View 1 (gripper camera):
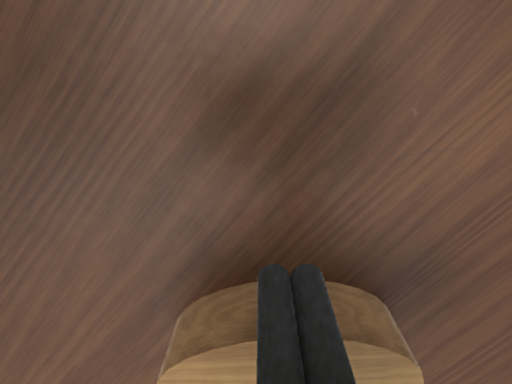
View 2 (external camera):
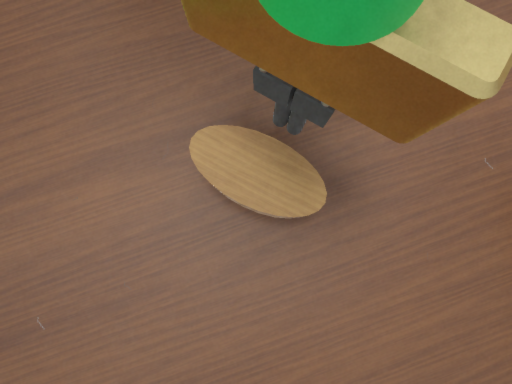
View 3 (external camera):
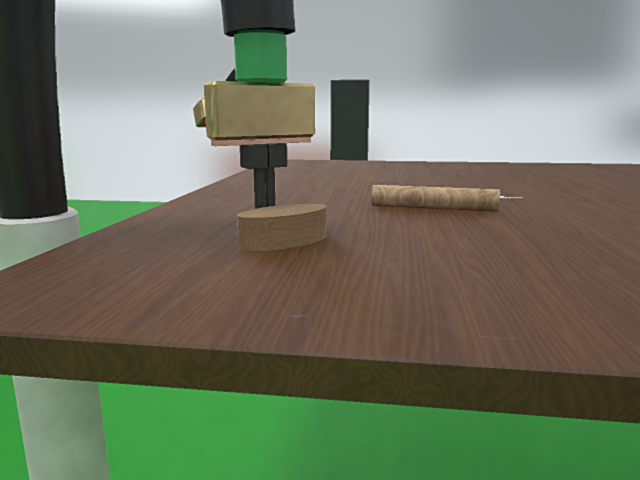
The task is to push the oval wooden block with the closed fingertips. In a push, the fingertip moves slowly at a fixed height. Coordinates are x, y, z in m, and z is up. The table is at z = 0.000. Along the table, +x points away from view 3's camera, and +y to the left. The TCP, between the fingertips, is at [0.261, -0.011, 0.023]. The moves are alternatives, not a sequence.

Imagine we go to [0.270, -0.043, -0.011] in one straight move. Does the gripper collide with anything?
Yes

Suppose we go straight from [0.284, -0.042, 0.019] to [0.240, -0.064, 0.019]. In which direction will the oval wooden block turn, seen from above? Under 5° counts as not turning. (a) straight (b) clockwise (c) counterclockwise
b

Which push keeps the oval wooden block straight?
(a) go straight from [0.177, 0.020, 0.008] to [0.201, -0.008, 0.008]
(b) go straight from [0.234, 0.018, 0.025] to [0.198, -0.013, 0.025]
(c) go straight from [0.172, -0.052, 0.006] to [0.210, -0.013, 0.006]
(a)

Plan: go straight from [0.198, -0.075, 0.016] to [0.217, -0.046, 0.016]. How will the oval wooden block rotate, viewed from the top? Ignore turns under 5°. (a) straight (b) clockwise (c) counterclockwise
a

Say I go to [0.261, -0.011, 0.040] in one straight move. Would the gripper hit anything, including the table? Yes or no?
No

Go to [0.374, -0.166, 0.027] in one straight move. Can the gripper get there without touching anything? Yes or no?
Yes
